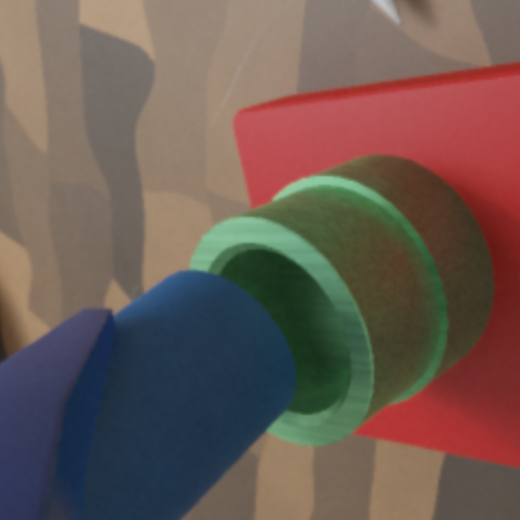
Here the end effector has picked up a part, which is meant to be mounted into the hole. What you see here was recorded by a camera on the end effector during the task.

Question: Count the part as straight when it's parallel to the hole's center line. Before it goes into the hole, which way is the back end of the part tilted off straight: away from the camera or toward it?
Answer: The back end is tilted 2.8° toward the camera.
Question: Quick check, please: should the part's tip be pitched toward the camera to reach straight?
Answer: Yes
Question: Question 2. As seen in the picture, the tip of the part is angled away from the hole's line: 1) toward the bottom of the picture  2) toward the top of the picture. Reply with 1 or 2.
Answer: 2
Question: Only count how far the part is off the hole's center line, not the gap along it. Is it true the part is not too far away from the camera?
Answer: No
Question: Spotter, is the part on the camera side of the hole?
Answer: No
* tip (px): (220,349)
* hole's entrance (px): (272,338)
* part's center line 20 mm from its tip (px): (161,401)
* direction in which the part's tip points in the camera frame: [0.50, -0.55, 0.67]
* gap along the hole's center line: 1.11 cm
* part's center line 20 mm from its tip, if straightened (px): (150,389)
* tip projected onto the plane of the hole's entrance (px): (255,330)
